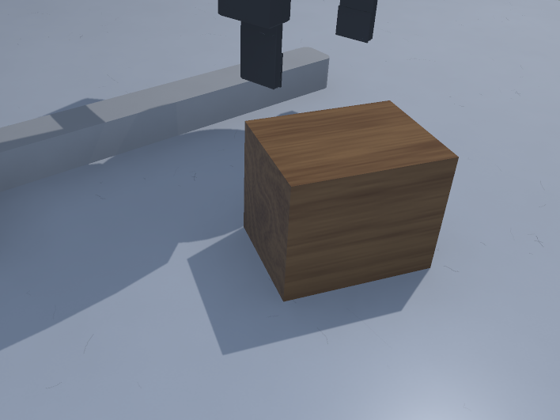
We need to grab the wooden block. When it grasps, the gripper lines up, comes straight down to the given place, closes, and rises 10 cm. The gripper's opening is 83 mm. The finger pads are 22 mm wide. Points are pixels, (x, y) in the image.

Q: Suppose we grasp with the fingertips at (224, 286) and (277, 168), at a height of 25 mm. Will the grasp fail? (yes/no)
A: yes
